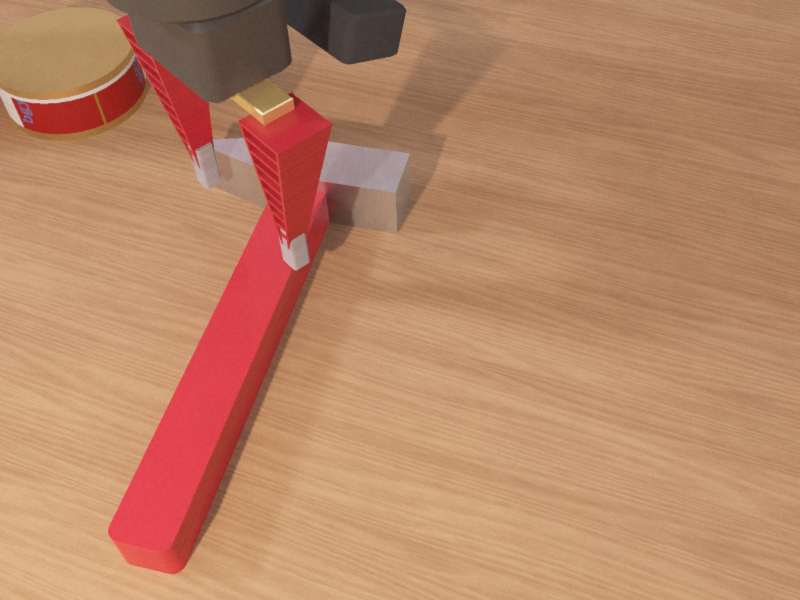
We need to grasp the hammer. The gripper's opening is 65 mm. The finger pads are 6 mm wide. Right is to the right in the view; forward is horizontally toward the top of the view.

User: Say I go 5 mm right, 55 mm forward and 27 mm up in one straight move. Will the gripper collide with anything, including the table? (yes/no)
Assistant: yes
